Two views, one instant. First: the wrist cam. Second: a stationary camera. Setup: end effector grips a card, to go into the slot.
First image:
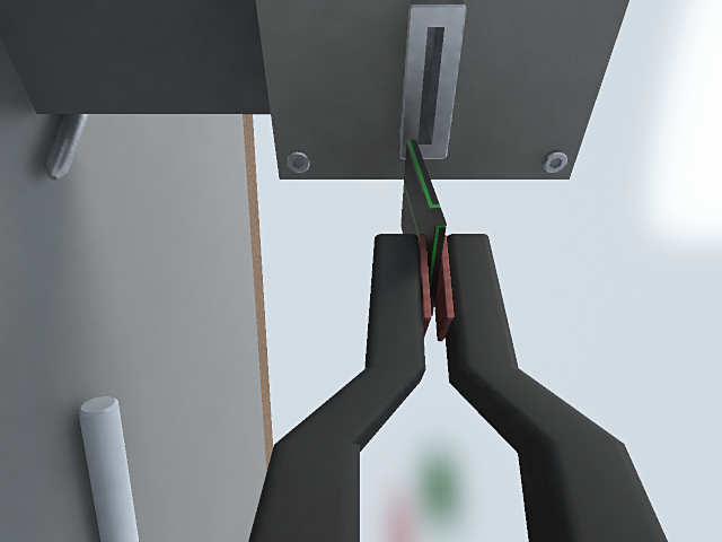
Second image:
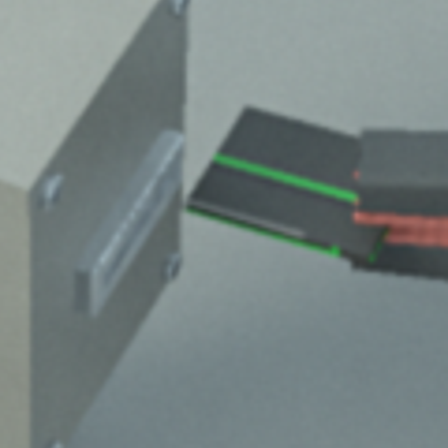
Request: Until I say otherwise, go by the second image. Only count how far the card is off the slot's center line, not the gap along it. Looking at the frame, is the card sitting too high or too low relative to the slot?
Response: Too high
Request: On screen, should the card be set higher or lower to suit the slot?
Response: lower
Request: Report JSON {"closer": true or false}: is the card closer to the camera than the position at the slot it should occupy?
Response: {"closer": false}
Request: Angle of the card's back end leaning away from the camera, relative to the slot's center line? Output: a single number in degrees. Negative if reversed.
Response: -3.5
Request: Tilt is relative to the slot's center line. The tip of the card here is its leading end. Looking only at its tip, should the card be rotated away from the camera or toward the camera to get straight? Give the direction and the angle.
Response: Toward the camera, 3.5°
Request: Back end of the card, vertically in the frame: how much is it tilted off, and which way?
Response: 3.5°, up
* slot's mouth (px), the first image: [430, 90]
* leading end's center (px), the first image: [407, 185]
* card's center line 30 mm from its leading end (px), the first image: [431, 268]
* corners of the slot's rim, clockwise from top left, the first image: [427, 27], [444, 27], [431, 144], [417, 144]
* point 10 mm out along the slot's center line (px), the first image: [435, 109]
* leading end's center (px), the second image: [214, 157]
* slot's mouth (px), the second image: [140, 226]
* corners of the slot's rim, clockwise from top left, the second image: [174, 166], [174, 180], [104, 287], [104, 273]
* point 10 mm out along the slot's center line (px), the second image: [197, 247]
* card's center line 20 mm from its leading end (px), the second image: [328, 190]
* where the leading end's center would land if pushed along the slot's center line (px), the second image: [197, 151]
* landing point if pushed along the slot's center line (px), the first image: [406, 178]
